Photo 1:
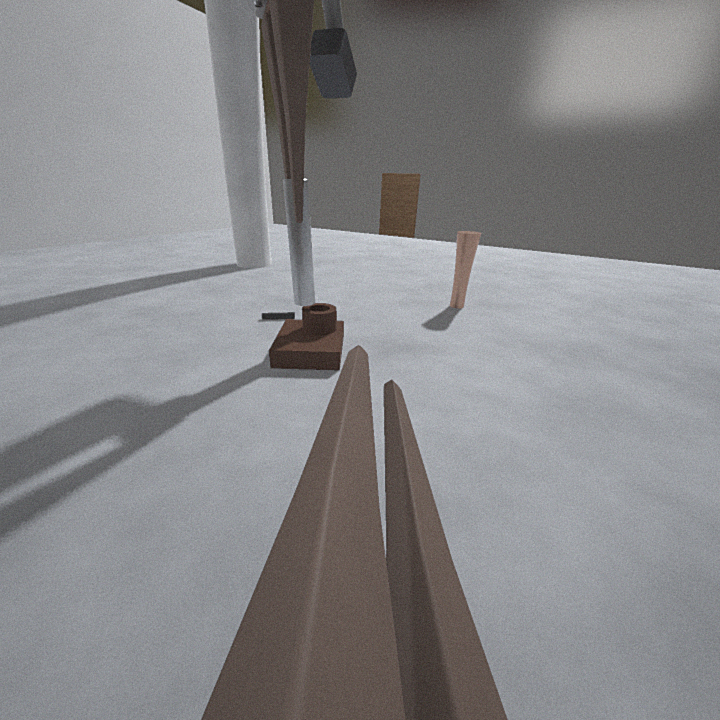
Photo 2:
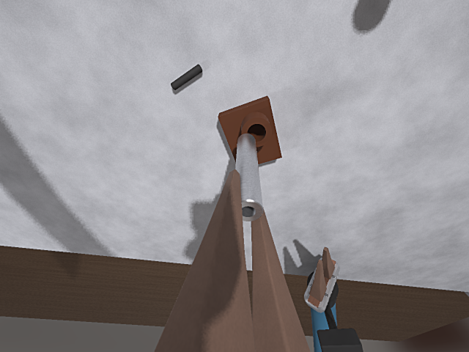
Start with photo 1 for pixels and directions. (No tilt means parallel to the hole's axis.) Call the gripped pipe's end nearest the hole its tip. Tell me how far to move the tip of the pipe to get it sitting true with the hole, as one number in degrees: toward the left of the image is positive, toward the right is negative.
2°
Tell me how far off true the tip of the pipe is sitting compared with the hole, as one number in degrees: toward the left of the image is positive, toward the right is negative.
-2°
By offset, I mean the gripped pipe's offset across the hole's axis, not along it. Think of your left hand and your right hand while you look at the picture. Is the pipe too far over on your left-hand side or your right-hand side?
It's too far over on the left-hand side.
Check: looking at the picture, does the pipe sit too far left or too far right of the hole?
Too far left
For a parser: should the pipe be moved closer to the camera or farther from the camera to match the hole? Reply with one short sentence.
It should be moved farther from the camera.
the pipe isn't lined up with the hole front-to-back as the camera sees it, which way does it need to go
back, away from the camera
